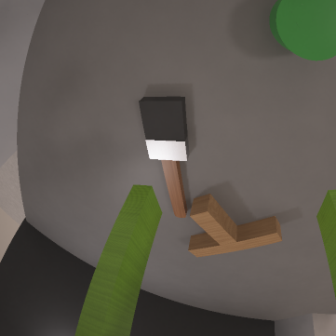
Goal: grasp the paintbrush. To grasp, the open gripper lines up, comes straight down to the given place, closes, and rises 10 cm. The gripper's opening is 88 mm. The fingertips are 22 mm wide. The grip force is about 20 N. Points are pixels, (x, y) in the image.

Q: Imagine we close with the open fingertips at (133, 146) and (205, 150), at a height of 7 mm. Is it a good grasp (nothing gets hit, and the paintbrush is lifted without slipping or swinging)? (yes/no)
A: yes
